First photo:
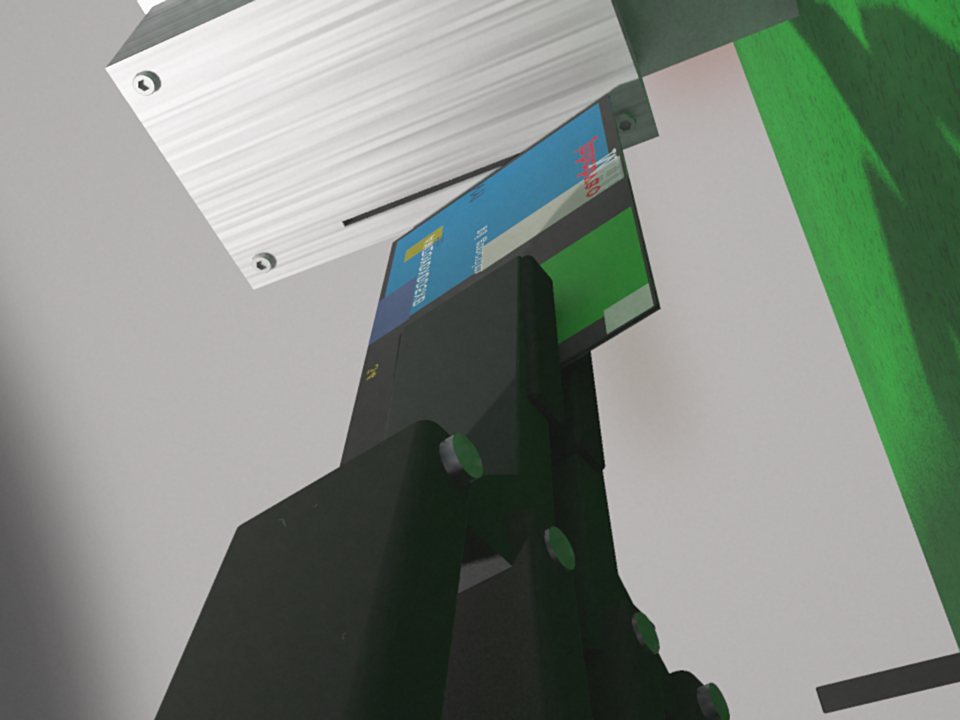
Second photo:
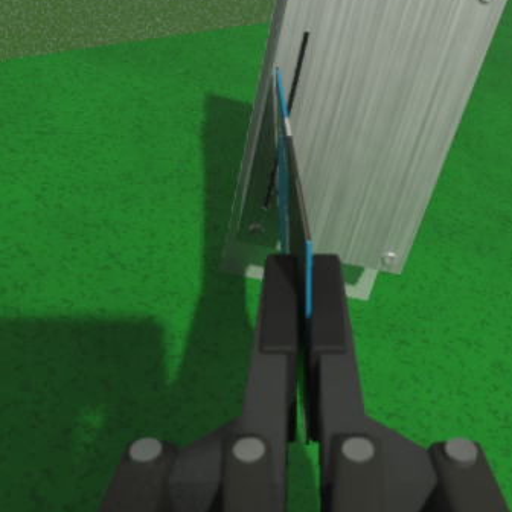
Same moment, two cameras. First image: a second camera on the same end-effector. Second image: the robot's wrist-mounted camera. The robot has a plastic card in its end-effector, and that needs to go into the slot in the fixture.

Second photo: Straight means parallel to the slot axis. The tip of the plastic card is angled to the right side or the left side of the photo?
It is angled to the left side.
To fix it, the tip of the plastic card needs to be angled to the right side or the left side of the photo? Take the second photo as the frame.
It needs to be angled to the right side.
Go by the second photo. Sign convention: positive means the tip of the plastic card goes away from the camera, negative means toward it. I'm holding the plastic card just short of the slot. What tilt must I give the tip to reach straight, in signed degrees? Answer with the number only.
2
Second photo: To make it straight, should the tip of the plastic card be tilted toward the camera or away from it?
The tip should be tilted 2° away from the camera.
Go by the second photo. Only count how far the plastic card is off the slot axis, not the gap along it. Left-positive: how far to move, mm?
-1.1 mm
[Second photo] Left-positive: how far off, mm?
1.1 mm
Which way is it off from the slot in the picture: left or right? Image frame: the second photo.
Left
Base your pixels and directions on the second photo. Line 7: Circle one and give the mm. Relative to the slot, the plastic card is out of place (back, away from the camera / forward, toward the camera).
Back, away from the camera, 8.2 mm
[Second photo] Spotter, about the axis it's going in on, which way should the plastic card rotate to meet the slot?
Clockwise
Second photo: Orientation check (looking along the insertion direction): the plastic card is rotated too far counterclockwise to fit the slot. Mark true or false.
True
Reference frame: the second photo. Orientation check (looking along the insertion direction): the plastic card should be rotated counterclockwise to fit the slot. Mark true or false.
False
